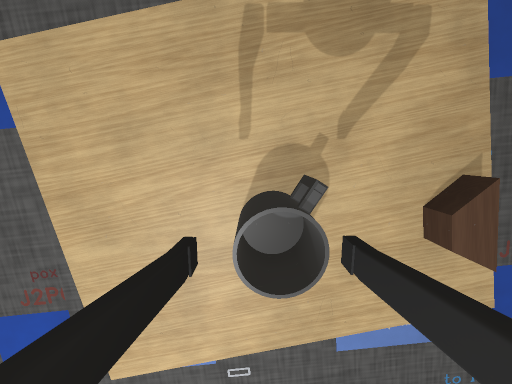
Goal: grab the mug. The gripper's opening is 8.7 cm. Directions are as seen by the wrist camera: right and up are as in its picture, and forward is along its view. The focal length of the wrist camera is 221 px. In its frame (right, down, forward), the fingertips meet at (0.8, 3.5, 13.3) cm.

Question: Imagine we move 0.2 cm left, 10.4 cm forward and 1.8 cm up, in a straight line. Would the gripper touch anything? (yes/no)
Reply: yes
